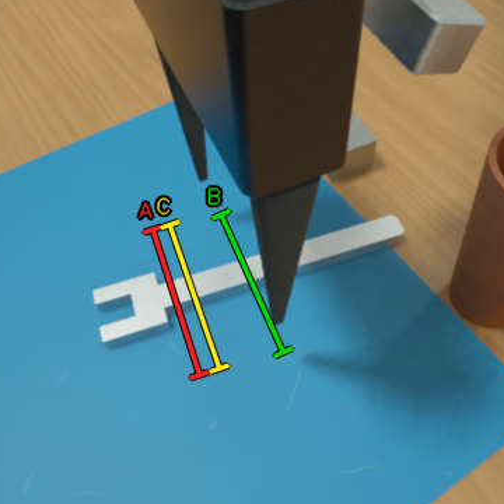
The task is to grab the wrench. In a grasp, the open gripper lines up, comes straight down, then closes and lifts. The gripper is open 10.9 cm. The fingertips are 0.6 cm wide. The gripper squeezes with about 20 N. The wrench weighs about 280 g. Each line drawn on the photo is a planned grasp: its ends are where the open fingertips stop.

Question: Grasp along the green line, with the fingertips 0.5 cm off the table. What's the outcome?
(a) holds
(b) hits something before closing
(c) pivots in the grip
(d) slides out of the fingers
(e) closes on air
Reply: a
